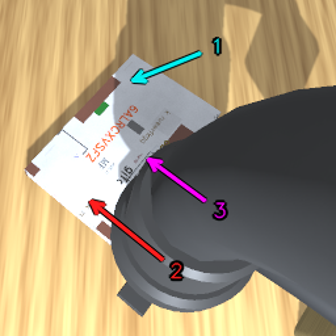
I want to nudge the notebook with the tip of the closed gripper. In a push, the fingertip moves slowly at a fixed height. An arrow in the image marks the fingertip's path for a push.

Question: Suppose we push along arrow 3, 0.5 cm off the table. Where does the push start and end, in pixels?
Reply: From (204, 200) to (149, 159)

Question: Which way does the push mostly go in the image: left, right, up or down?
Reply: left

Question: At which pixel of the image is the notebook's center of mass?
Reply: (124, 142)

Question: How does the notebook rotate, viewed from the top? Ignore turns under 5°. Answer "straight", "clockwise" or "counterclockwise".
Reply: straight
